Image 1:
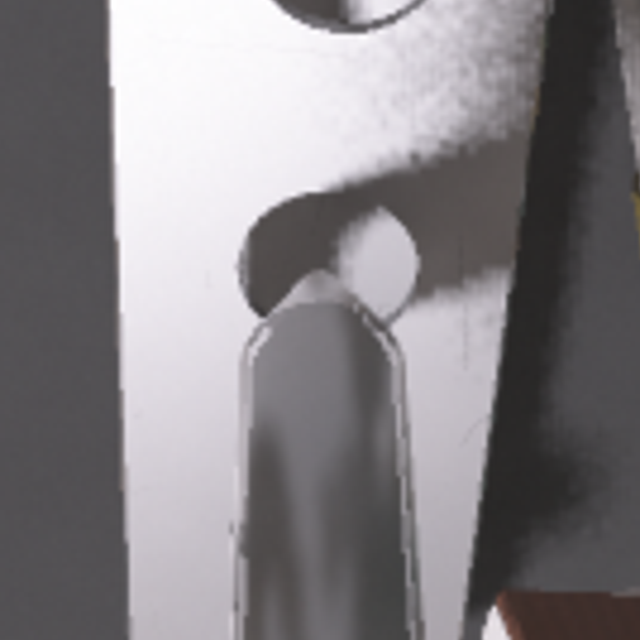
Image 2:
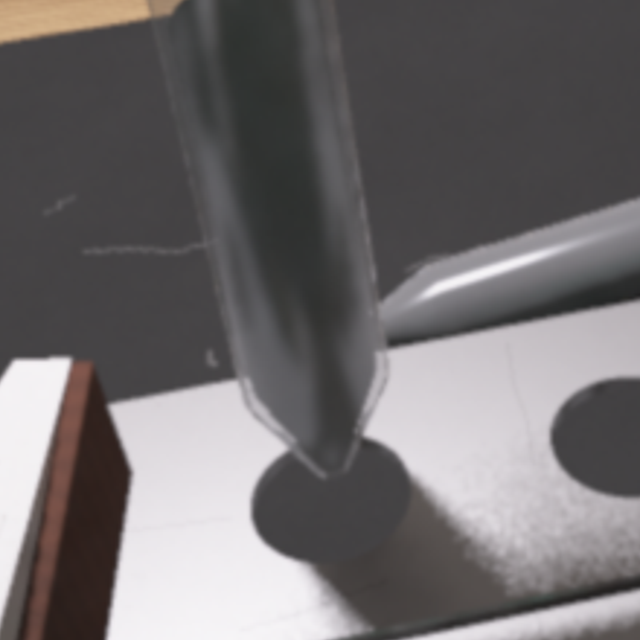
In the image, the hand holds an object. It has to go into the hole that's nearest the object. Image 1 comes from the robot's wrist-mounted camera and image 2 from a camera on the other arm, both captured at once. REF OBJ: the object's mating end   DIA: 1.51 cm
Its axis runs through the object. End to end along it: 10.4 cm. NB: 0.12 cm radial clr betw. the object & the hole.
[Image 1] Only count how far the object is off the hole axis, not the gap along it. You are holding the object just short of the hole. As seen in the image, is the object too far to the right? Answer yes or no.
No

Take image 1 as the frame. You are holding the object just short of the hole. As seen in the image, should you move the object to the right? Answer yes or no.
Yes

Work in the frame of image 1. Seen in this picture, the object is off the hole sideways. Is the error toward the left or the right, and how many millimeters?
Toward the left, 1 mm

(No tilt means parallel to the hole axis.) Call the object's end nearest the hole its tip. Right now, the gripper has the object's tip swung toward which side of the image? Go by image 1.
Left

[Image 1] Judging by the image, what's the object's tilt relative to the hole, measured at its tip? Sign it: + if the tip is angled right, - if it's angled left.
-2°

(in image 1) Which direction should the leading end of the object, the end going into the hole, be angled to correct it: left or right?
right

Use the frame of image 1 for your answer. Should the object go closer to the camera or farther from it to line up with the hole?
Farther
